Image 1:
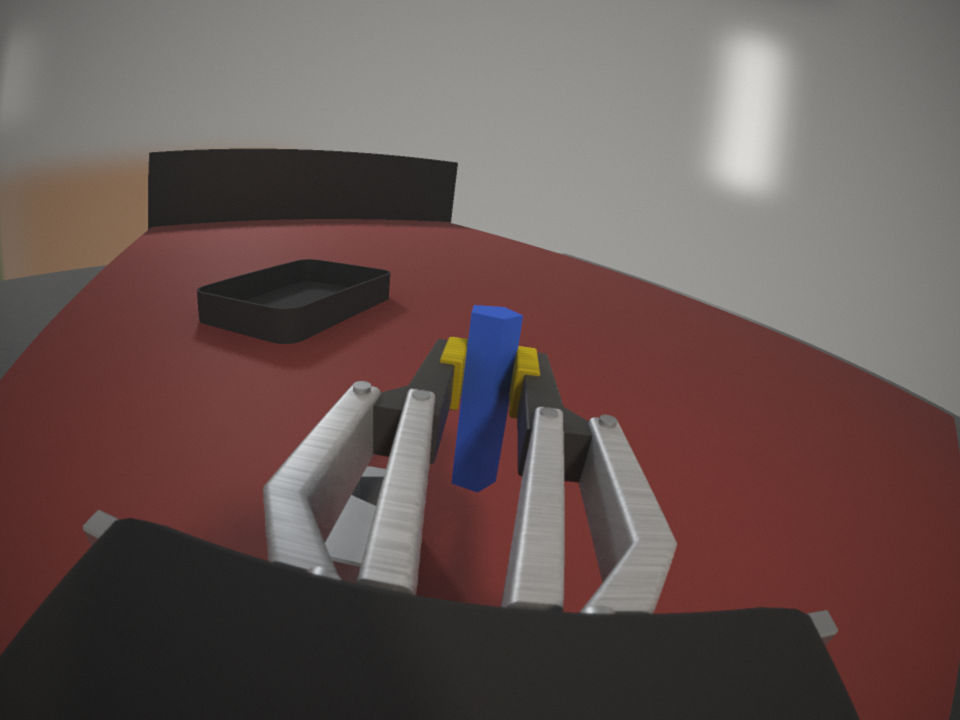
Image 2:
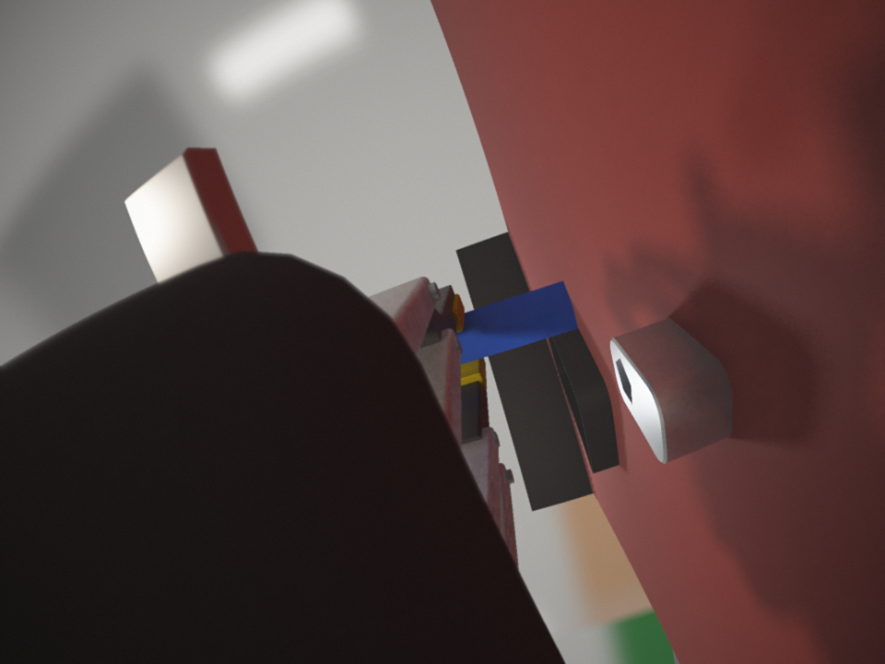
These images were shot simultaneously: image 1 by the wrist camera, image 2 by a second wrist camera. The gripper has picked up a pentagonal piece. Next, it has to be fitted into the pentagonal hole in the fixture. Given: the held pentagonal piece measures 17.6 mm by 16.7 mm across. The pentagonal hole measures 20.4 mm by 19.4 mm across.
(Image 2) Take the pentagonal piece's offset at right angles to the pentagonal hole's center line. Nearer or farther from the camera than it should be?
nearer
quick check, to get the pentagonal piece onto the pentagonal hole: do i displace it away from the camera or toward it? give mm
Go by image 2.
away from the camera, 18 mm
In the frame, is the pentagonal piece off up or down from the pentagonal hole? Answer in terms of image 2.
up
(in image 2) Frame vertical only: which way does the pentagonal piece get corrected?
Toward the bottom
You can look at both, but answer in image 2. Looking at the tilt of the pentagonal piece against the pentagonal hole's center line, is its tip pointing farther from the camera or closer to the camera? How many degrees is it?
Closer, 2 degrees
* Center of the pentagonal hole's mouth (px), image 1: (375, 489)
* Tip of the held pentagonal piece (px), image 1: (472, 478)
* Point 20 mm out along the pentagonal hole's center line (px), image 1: (375, 449)
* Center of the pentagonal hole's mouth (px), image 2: (624, 380)
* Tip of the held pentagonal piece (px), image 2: (570, 304)
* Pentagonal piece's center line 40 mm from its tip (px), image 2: (465, 337)
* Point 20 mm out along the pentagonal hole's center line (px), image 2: (578, 396)
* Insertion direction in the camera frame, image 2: [0.93, -0.31, -0.18]
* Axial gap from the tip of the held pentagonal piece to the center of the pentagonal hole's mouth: 14 mm
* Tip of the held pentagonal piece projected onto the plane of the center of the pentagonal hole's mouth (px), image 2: (605, 292)
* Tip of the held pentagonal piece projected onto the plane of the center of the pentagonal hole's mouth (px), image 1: (468, 504)
